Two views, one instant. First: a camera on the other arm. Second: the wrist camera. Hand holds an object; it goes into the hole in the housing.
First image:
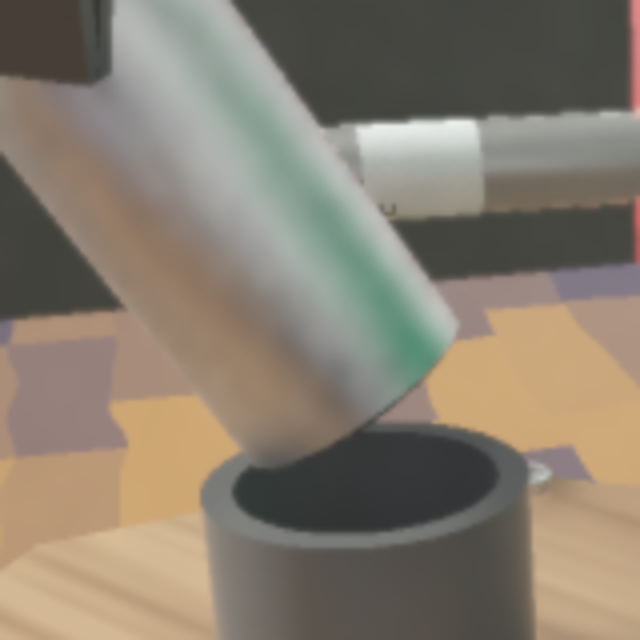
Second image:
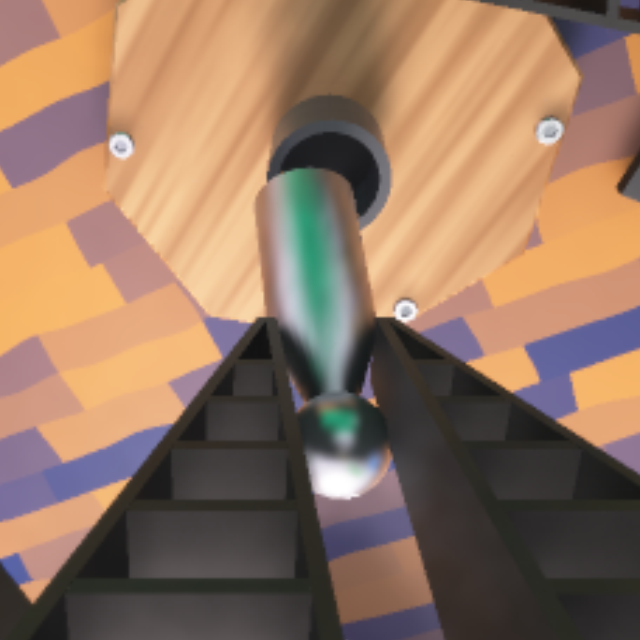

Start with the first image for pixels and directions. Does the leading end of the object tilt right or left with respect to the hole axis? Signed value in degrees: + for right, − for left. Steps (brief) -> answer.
Leading end at x=357, y=392
20 mm back along its center line: x=209, y=198
If it were straight, that would be at x=338, y=159
The difference has a component of 132.6 px left
At about 12.92 px/mm, that's 132.6 / 12.92 = 10.3 mm
Its tail end leans asin(10.3 / 20) = 31° that way, so its leading end points right
Final answer: 31

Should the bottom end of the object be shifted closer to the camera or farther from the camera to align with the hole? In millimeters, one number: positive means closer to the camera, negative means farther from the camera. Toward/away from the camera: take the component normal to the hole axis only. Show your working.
The first image: leading end at x=357, y=392, hole at x=367, y=479
The second image: leading end at x=303, y=199, hole at x=328, y=181
Let g be the gap along the axis, d the offset away from the first image's camera, and s the offset to the right in the first image
s ≈ -0.3 mm
In the first image it looks 7.4 mm out along the axis: 0.92 g + 0.39 d = 7.4
In the second image it looks -5.5 mm across the axis (right is positive): -0.98 d - 0.21 s = -5.5
Solving: g = 5.6 mm, d = 5.7 mm
Final answer: 5.7

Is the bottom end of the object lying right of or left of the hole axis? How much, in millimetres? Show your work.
Leading end at x=357, y=392, hole at x=367, y=479
Gap along the axis ≈ 5.6 mm
Pushed straight in, it lands at x=362, y=454
Its miss has a component of 3.3 px left
Scale that way ≈ 12.23 px/mm
Offset = 3.3 / 12.23 = 0.3 mm
Final answer: left, 0.3 mm
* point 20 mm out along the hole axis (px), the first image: x=349, y=246
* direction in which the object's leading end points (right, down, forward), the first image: [0.50, 0.77, 0.41]
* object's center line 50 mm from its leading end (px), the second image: x=334, y=416
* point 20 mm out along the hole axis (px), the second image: x=331, y=216
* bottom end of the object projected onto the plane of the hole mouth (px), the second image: x=303, y=190

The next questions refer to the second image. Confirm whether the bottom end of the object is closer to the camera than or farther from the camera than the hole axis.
farther
